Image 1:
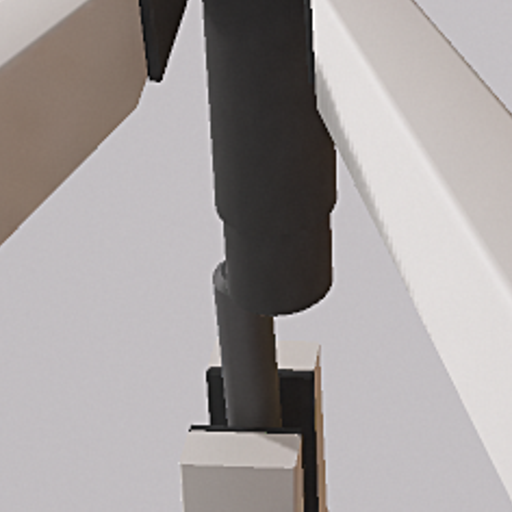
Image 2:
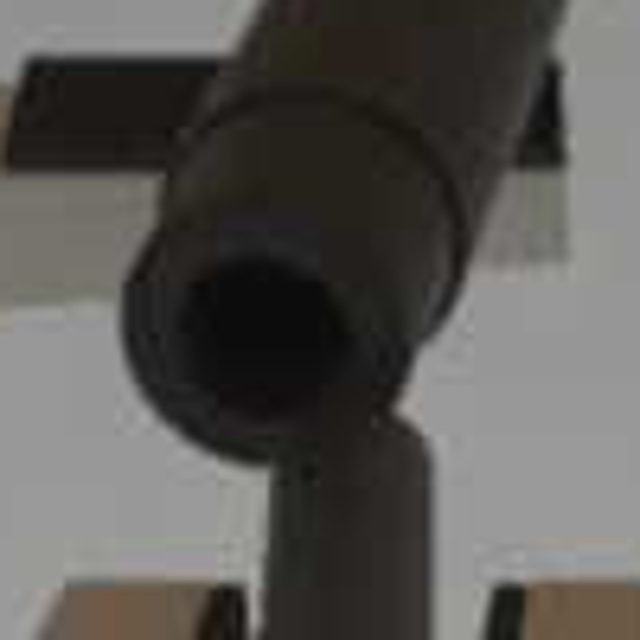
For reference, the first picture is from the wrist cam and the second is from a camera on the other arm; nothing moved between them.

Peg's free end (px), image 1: (240, 268)
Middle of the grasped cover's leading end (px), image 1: (280, 284)
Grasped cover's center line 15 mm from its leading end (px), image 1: (273, 139)
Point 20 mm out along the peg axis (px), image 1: (225, 94)
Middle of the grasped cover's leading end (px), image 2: (263, 340)
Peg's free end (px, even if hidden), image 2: (354, 464)
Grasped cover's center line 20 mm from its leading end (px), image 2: (366, 121)
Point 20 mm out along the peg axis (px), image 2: (365, 230)
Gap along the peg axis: 0.8 mm
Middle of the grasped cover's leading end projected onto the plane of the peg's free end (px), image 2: (262, 350)
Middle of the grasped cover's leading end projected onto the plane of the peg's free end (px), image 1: (280, 291)
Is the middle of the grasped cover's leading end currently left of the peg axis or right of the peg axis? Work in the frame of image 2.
Left
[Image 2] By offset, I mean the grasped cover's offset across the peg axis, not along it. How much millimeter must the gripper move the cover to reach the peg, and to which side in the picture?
3.1 mm to the right
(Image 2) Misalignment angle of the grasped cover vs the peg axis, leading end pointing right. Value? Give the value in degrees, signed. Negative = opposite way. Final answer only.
-8.3
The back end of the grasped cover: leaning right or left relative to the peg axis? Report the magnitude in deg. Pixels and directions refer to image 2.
8.3° right
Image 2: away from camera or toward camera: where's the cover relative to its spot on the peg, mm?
toward camera, 3.7 mm
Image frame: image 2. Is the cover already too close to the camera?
Yes
